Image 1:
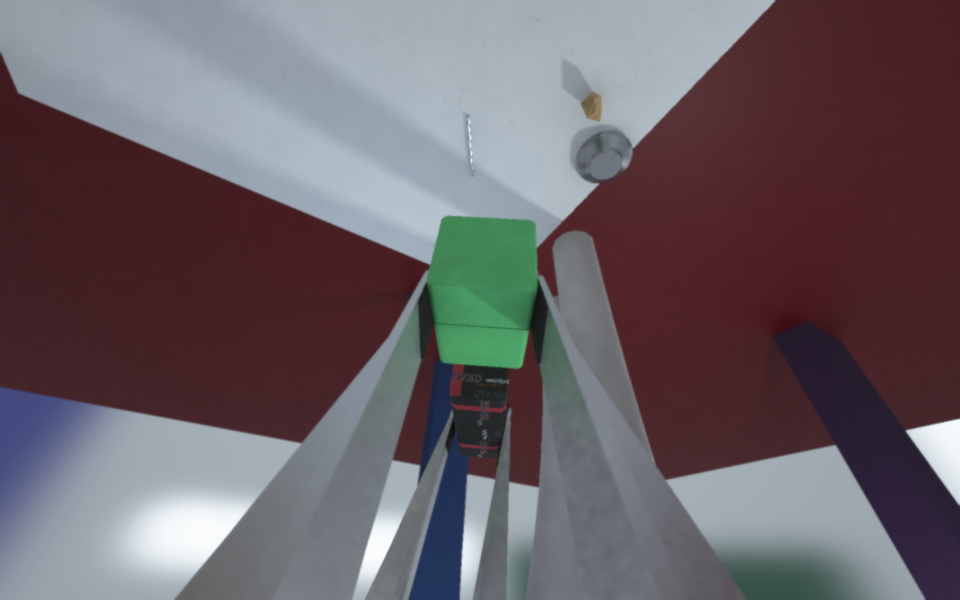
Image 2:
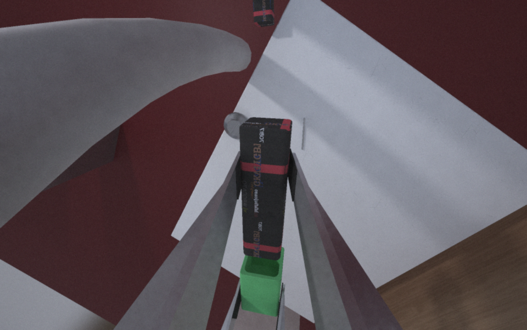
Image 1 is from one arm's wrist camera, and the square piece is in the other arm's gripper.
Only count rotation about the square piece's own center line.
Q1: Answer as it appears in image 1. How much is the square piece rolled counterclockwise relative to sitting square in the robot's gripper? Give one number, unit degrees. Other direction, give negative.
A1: +8

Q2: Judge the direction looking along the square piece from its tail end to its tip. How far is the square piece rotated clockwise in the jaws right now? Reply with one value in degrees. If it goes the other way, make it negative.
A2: +8
